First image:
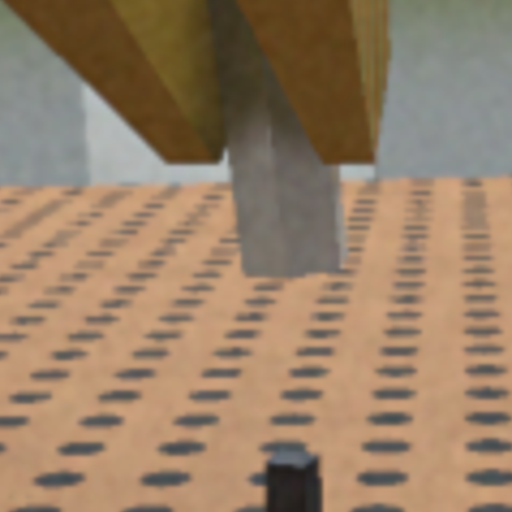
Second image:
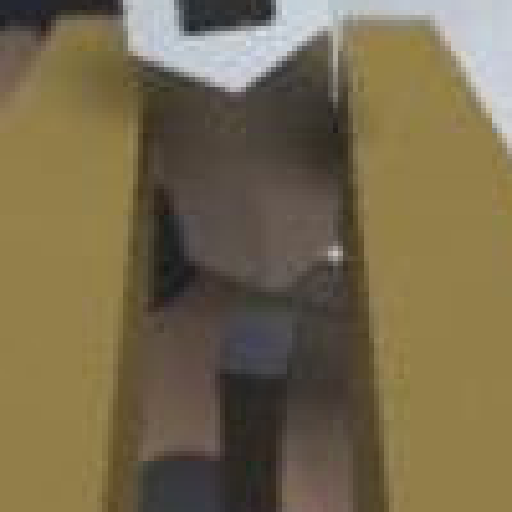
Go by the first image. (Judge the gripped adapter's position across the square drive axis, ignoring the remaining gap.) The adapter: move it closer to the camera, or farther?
Closer
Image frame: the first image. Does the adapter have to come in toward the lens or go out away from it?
in
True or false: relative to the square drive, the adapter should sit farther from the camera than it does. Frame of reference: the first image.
False
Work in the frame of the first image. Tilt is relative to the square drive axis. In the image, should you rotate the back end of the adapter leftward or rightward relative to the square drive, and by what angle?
Rightward, 4.6°
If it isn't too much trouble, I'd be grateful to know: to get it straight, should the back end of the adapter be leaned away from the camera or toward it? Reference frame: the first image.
Away
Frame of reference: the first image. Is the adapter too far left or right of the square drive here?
right
